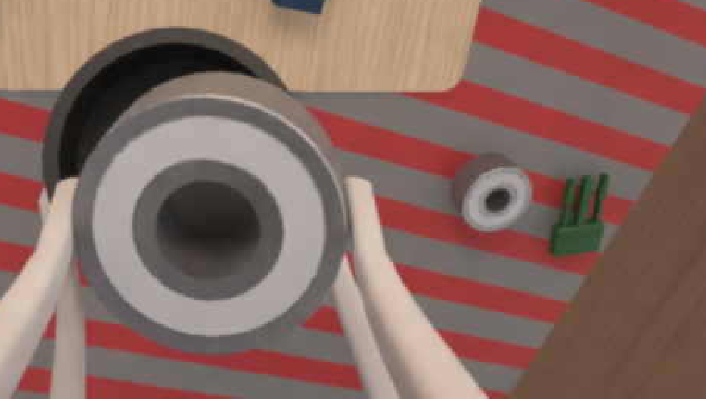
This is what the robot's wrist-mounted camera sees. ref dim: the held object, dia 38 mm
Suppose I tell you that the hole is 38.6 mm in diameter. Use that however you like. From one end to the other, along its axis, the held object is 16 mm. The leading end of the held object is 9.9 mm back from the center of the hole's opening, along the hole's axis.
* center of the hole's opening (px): (174, 157)
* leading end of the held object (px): (218, 193)
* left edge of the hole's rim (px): (58, 157)
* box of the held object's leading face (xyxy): [97, 72, 343, 306]
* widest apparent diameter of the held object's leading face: 247 px
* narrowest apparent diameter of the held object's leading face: 232 px
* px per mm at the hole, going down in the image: 6.0
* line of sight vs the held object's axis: 19.7 deg
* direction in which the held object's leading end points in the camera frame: [0.08, -0.27, 0.96]
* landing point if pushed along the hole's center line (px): (220, 196)
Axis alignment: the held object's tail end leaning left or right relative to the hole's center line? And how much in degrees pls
left, 3.8 deg
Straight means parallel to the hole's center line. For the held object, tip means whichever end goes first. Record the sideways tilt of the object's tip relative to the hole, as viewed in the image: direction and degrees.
Right, 3.8°
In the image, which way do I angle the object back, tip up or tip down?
Tip down
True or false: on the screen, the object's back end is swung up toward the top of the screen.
False
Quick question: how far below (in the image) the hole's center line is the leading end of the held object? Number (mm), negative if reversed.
6.4
